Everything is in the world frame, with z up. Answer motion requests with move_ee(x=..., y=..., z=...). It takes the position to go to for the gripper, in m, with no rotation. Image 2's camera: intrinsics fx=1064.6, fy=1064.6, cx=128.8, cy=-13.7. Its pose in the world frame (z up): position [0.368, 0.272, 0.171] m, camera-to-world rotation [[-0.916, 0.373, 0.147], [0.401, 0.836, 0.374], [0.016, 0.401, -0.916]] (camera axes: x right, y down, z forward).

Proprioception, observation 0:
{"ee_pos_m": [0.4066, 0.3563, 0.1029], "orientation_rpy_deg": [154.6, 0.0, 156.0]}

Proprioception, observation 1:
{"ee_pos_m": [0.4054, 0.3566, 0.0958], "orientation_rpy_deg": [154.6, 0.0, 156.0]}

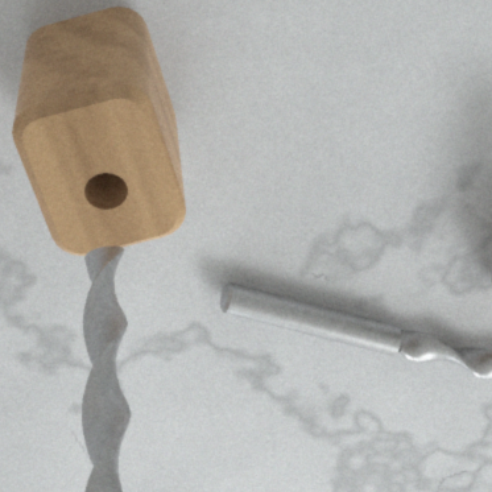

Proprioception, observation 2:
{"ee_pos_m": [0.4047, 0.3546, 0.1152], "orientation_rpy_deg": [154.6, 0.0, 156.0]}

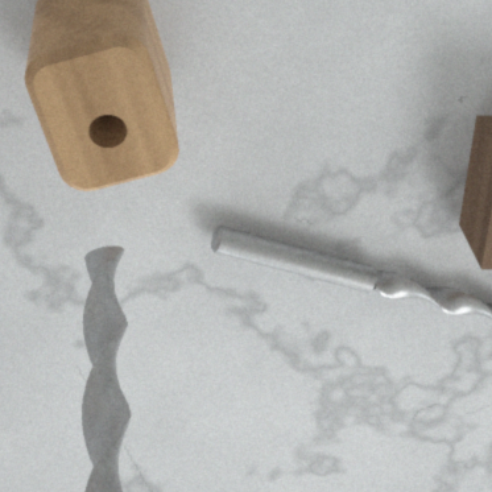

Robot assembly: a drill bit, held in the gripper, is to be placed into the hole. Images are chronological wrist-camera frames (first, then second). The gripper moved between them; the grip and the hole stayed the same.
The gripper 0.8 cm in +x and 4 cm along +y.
move_ee(x=0.4127, y=0.3946, z=0.1152)

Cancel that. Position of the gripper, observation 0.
[0.4066, 0.3563, 0.1029]
